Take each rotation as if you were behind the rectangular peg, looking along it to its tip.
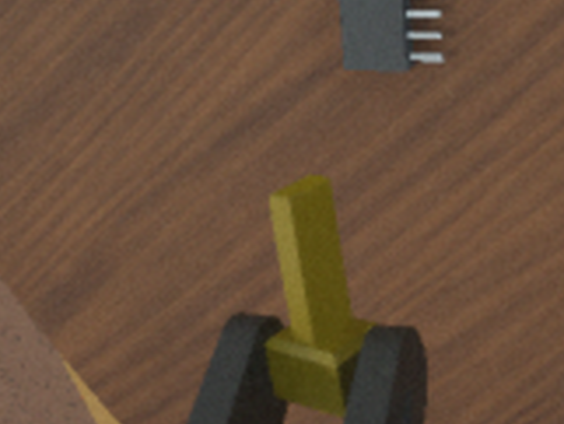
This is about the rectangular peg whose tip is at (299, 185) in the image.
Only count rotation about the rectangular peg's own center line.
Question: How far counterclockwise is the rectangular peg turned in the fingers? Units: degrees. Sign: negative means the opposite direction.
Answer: 18.0
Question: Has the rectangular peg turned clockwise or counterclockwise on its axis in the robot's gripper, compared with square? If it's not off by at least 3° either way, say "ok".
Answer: counterclockwise
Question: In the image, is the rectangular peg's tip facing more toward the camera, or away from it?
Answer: toward
